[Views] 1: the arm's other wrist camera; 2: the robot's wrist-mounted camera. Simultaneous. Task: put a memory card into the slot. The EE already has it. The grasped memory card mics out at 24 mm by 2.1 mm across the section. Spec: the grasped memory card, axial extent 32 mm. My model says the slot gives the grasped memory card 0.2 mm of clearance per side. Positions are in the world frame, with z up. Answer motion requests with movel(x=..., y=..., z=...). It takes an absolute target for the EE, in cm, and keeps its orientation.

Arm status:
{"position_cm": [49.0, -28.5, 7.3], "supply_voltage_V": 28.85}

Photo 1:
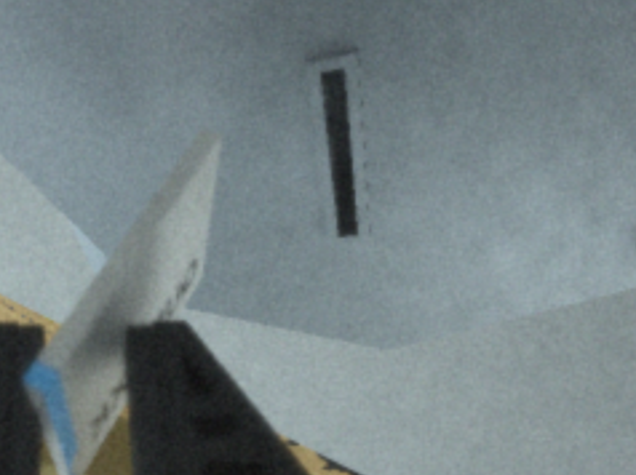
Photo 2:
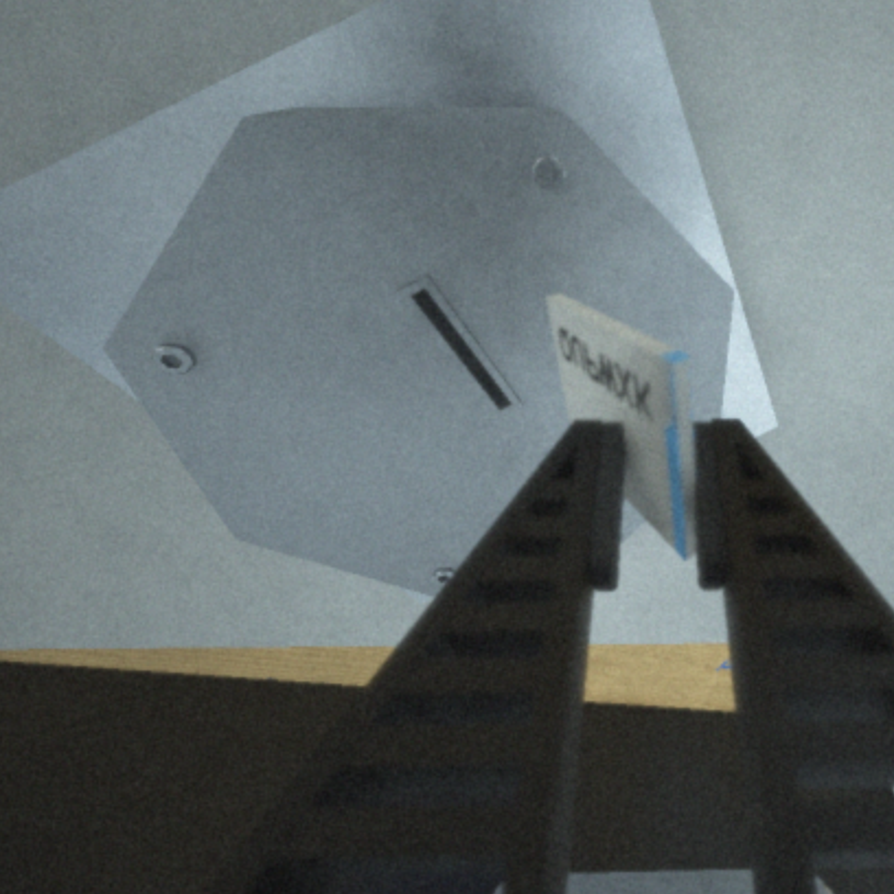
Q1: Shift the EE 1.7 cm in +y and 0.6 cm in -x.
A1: movel(x=48.4, y=-26.8, z=7.3)
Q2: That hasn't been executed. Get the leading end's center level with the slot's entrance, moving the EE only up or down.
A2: movel(x=49.0, y=-28.5, z=6.1)
